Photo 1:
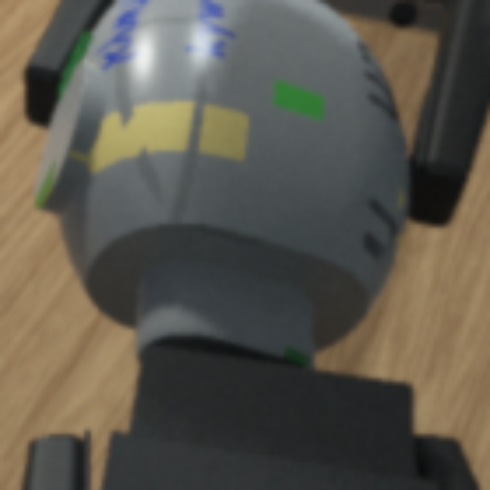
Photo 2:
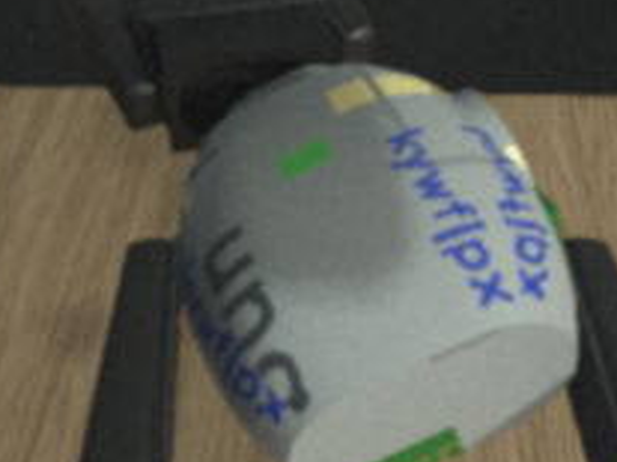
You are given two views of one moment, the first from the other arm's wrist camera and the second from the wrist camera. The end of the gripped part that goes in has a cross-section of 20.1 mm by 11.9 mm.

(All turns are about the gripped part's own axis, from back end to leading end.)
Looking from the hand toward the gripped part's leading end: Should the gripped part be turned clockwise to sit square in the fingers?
yes
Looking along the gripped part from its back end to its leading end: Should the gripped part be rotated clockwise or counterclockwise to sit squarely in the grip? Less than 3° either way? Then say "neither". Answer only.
clockwise
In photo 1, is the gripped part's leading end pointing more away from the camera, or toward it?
toward
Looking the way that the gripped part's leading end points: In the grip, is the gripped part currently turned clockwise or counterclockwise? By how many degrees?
counterclockwise, 22°
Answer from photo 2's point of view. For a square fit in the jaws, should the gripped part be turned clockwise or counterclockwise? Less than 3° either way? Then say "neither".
clockwise
